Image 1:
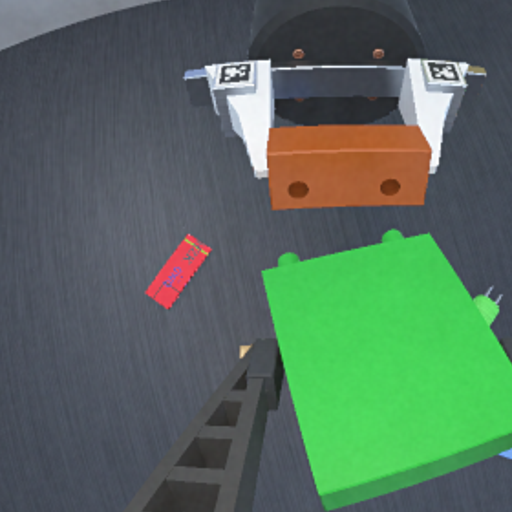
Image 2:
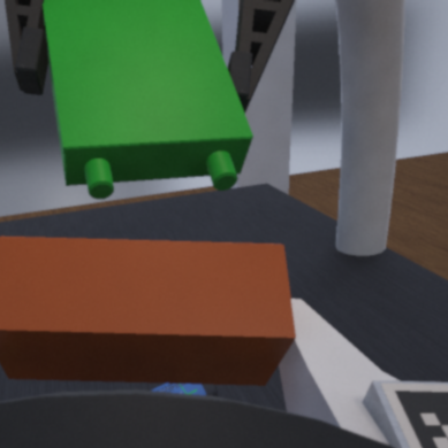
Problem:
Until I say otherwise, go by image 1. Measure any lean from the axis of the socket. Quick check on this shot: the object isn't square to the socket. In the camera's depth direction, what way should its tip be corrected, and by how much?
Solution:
Away from the camera, 2°
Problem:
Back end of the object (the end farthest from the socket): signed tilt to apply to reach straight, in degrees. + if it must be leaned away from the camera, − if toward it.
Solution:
-2°
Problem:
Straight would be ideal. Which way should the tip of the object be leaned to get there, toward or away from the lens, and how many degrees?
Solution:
Away from the lens, 2°
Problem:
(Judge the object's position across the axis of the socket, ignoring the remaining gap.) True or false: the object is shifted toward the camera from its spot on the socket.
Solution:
False
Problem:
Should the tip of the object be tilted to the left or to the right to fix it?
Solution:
The tip should be tilted to the right.
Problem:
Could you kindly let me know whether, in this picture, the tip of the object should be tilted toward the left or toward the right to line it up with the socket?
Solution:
The tip should be tilted toward the right.
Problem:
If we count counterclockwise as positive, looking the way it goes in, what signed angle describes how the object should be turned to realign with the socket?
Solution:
-4°
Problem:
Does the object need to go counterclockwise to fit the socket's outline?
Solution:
No
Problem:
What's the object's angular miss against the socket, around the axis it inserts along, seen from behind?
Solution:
4 degrees counterclockwise
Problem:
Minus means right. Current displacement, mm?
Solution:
4.3 mm
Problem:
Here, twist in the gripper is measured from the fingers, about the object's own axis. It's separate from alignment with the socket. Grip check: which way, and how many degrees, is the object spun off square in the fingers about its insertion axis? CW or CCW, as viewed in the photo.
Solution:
CCW 2°
